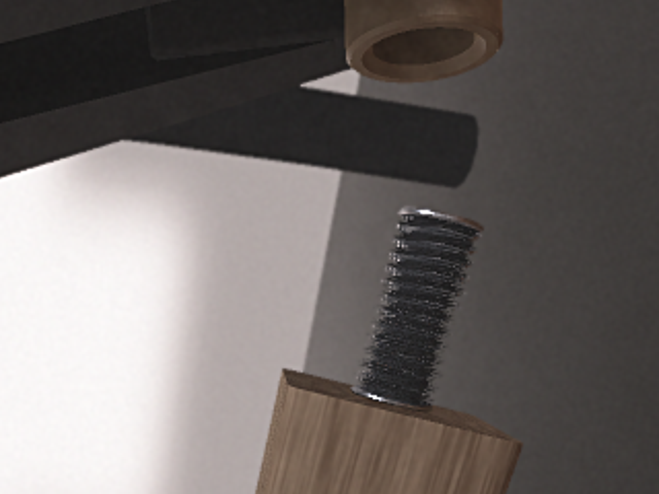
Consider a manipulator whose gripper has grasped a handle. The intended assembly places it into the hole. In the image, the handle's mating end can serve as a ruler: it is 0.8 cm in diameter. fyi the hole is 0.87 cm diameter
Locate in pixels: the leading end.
(442, 217)
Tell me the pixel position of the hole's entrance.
(423, 54)
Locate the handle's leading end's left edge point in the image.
(400, 207)
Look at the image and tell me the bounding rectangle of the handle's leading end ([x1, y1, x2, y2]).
[400, 206, 484, 227]
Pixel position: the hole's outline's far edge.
(424, 74)
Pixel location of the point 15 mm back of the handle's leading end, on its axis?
(397, 377)
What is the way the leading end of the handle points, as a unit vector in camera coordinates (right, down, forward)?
[0.24, -0.96, -0.16]
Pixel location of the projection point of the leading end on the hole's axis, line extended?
(427, 205)
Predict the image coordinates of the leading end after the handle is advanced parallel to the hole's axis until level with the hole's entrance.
(438, 72)
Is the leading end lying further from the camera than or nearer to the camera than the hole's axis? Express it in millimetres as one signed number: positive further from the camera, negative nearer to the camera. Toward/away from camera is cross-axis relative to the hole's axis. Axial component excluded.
4.4
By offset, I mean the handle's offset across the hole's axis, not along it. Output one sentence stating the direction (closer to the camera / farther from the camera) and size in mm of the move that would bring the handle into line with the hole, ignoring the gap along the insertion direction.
Move it 4.4 mm closer to the camera.
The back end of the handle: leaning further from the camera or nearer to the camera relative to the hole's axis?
further
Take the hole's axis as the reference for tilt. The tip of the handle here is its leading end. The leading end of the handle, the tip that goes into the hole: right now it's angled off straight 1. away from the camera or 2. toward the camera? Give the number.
2
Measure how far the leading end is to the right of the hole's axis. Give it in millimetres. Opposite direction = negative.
1.3
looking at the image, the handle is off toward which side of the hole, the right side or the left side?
the right side
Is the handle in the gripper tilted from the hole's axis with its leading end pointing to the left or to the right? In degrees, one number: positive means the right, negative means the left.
17
